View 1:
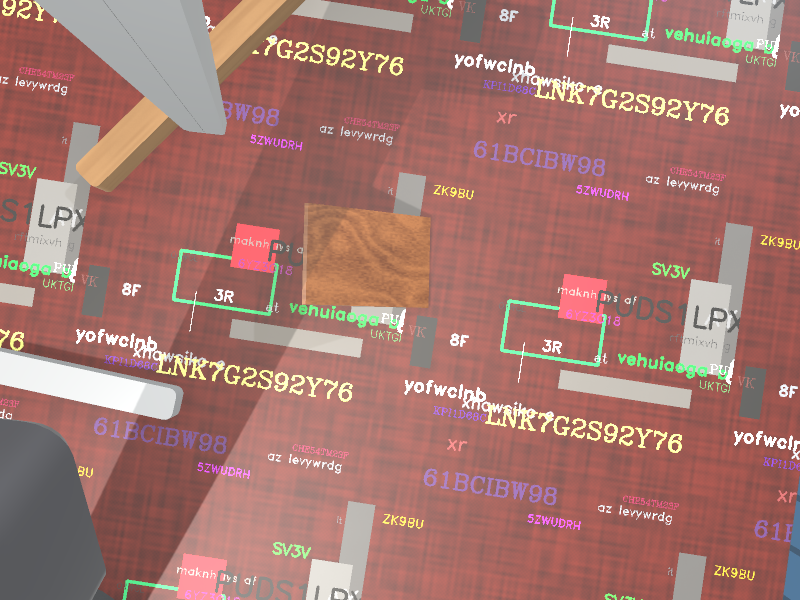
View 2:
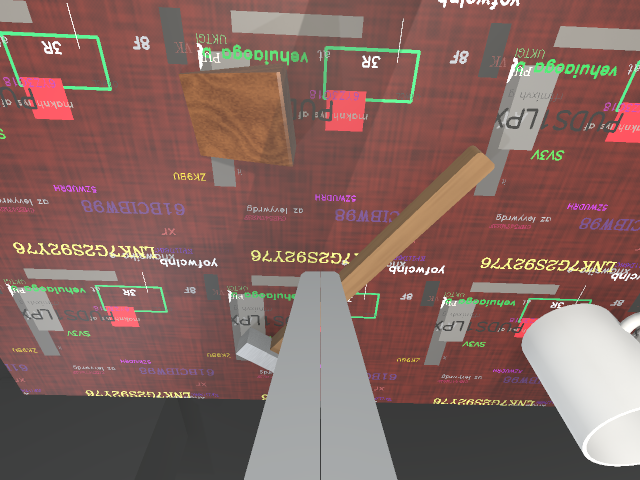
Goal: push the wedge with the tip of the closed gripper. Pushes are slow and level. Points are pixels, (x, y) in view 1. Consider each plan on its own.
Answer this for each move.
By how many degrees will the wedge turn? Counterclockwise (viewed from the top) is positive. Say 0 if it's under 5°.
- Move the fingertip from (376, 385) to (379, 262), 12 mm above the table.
18
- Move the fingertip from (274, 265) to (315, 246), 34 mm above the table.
-11
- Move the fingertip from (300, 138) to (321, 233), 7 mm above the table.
7
